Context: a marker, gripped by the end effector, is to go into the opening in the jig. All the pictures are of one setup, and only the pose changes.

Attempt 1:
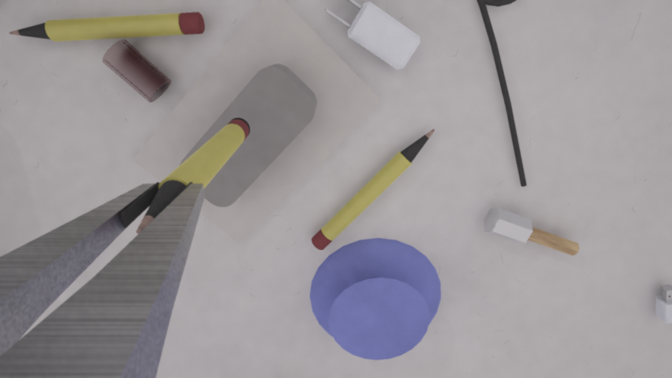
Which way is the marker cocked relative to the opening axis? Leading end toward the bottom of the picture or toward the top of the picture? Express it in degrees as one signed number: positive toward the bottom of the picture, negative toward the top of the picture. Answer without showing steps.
-1
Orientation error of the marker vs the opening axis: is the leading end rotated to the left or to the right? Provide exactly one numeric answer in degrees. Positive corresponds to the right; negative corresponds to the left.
0
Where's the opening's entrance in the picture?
[238, 128]
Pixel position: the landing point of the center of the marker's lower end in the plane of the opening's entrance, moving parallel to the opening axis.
[244, 124]

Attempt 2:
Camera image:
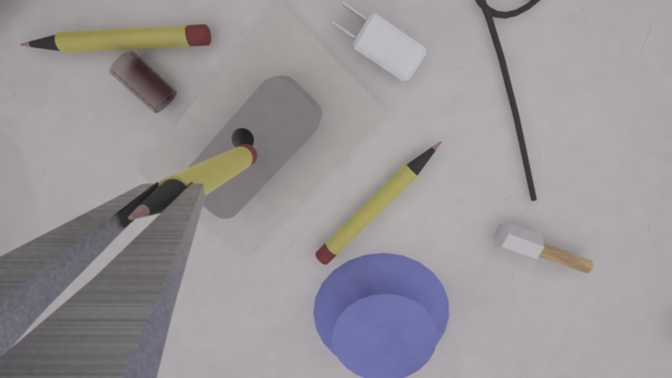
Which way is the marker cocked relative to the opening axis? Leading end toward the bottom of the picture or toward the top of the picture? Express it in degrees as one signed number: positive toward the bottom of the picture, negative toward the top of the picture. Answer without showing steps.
5
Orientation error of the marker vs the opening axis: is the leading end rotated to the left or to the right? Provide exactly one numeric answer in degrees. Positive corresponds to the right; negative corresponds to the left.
1
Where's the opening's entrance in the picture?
[242, 139]
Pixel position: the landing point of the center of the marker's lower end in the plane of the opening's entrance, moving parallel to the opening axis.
[252, 149]

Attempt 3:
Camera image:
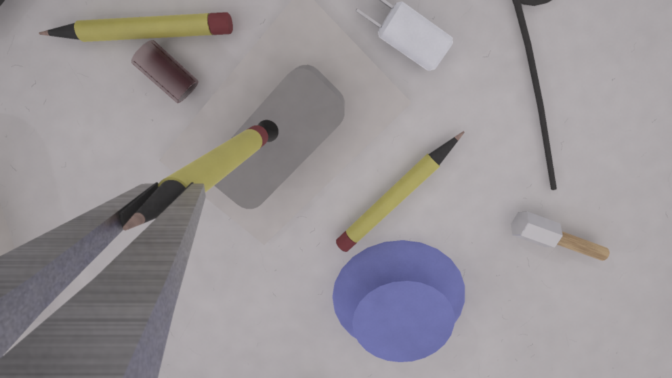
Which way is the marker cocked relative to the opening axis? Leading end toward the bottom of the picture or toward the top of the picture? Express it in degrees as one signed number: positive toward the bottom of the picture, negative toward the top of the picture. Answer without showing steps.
2
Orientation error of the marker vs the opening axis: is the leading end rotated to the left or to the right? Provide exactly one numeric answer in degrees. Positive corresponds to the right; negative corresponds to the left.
6
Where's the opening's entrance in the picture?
[267, 131]
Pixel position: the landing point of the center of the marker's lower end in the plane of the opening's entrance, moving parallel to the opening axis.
[262, 129]

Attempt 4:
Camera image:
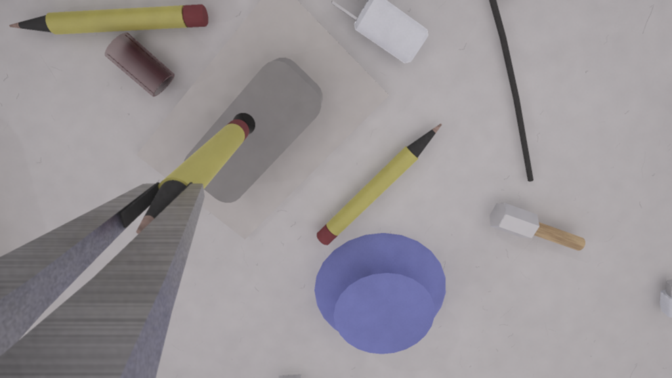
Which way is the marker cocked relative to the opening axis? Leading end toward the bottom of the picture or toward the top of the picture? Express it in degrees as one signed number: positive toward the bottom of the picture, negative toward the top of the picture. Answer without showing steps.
0
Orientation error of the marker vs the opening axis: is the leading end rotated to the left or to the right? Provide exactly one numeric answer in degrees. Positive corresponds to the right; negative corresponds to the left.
0
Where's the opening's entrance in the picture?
[243, 124]
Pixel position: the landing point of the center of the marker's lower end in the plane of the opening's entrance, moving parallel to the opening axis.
[243, 124]

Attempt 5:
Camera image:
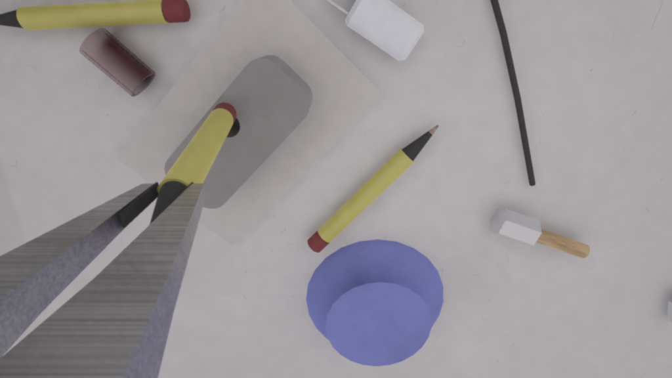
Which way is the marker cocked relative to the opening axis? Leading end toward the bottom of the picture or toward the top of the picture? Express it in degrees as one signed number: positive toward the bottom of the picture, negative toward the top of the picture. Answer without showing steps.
-6
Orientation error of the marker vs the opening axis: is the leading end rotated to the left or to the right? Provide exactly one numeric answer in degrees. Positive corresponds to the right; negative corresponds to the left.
-4
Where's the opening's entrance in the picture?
[227, 125]
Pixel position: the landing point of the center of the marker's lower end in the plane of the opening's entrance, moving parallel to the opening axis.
[225, 112]

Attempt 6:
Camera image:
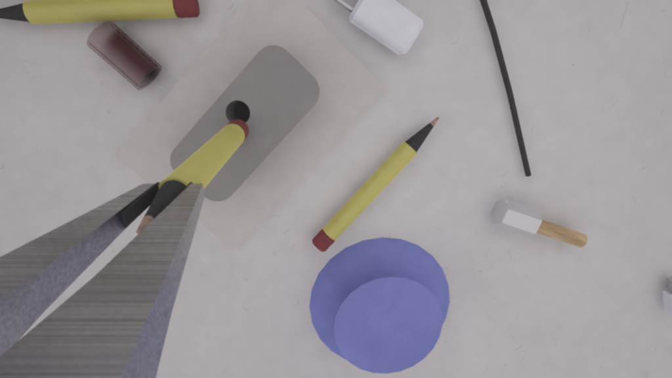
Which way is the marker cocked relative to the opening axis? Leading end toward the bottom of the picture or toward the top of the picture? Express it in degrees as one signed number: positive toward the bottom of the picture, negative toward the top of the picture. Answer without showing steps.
-8
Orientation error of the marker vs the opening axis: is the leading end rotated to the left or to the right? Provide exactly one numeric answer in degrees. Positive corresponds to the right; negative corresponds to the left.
5
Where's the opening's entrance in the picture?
[237, 112]
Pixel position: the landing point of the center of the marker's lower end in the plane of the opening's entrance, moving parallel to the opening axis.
[239, 129]

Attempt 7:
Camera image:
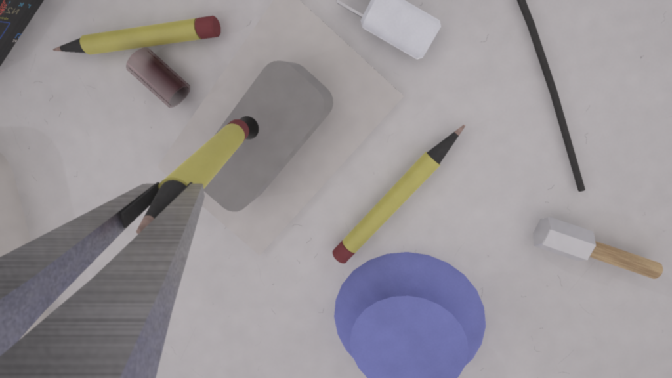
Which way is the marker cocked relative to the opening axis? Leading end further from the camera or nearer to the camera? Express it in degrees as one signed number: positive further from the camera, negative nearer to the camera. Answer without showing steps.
7
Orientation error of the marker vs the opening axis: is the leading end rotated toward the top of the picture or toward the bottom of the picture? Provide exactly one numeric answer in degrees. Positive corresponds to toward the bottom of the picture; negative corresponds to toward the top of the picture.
-9
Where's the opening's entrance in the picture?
[247, 127]
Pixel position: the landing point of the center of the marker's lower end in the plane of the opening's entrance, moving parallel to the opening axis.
[244, 127]
